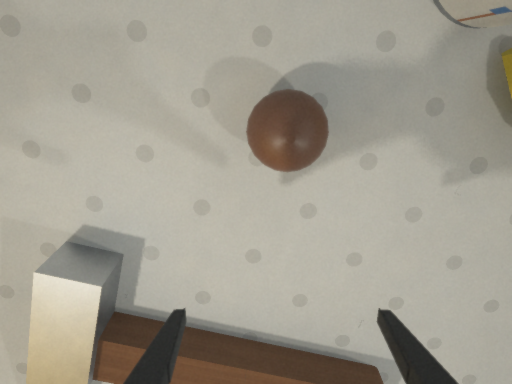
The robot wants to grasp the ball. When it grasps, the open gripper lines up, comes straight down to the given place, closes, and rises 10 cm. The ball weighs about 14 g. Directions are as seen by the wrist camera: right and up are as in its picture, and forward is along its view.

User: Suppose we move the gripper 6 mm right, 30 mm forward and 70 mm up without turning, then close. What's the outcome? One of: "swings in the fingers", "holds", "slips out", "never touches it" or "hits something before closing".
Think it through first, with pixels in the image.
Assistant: Open fingertips: (213, 129) and (368, 130)
Their height above the table: 20 mm
Way in: clear.
The fingers overlap it by 16 mm from their tips.
Width at the pads: 35 mm
Once gripped, the pads press on it about 10° from head-on.
Weight: about 14 g
Center of mass: (287, 131), 1 mm horizontally from the middle of where it's gripped
The pads can hold that.
Answer: holds

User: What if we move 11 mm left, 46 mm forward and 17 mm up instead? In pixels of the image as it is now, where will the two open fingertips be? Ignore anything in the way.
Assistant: (181, 245) and (322, 245)
